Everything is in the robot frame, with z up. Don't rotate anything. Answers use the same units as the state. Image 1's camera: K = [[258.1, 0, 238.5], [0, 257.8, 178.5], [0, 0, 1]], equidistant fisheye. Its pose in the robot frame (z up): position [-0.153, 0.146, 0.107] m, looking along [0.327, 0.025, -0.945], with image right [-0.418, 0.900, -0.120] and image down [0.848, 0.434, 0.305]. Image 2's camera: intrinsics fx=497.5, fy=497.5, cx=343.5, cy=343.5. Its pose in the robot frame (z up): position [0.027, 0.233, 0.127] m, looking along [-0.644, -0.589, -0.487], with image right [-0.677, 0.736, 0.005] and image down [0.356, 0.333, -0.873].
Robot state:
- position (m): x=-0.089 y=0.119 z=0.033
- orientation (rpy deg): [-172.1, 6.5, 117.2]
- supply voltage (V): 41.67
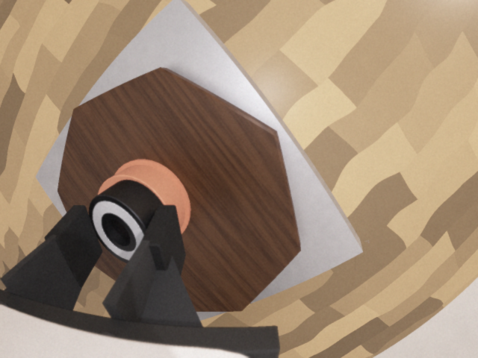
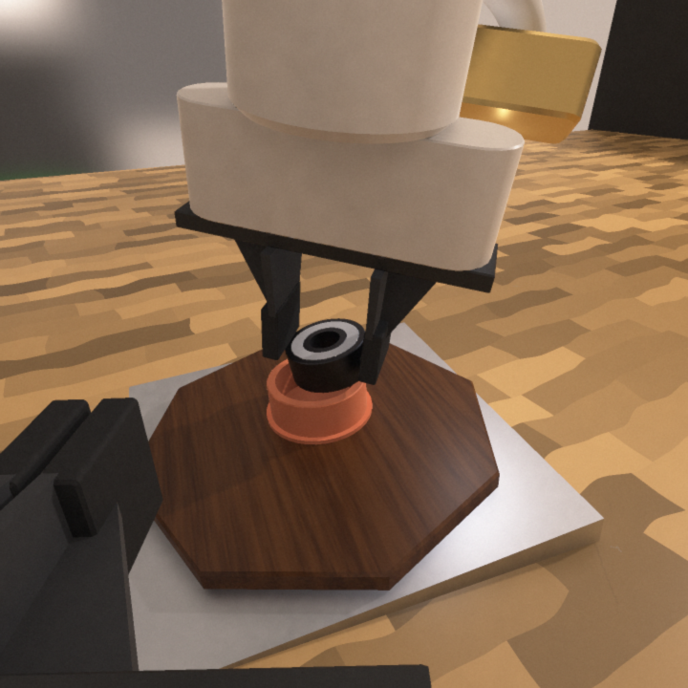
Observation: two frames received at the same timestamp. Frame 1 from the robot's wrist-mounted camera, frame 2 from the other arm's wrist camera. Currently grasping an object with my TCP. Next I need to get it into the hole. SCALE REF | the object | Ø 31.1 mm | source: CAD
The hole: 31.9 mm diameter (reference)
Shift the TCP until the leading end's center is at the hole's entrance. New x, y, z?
x=-0.083 y=0.116 z=0.030
